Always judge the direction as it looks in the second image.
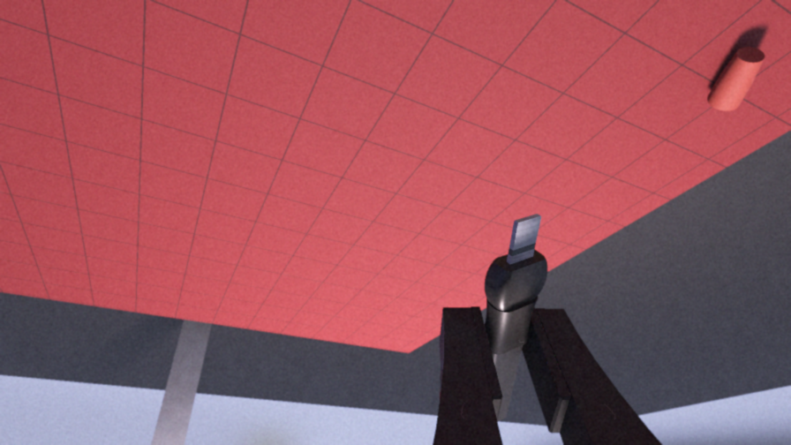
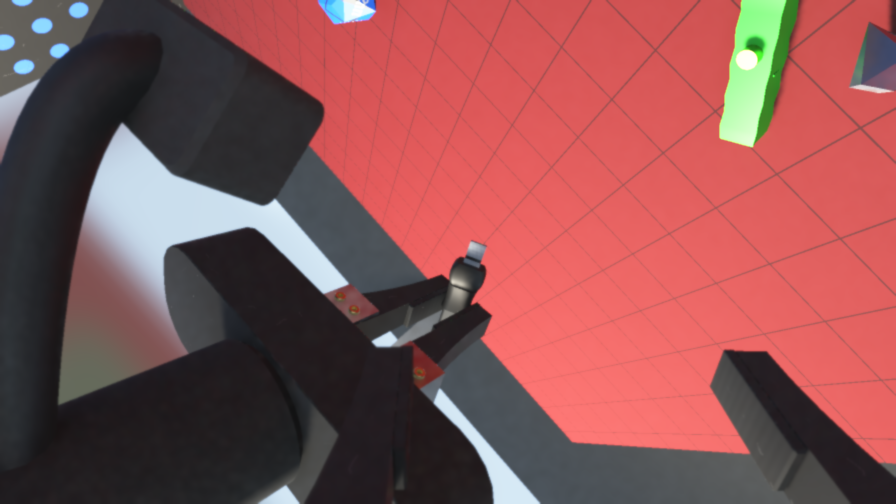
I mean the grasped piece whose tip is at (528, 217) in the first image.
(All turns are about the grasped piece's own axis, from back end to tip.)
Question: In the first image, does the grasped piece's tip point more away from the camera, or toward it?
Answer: toward
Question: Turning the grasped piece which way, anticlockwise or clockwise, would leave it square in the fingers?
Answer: clockwise
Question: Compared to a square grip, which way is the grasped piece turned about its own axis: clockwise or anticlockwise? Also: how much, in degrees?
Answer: 29° anticlockwise
